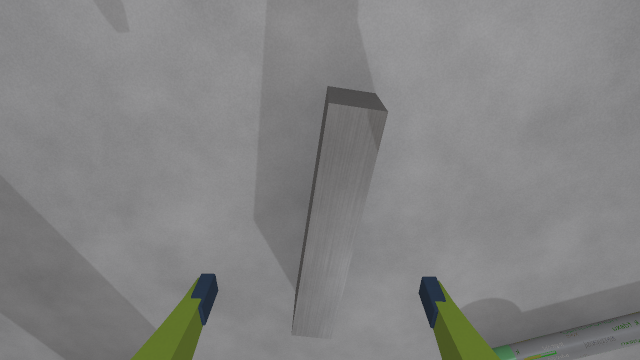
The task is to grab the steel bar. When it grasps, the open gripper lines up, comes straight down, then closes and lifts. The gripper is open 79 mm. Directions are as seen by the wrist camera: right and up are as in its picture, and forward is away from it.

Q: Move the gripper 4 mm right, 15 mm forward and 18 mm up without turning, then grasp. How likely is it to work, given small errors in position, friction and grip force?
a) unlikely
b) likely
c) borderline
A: c
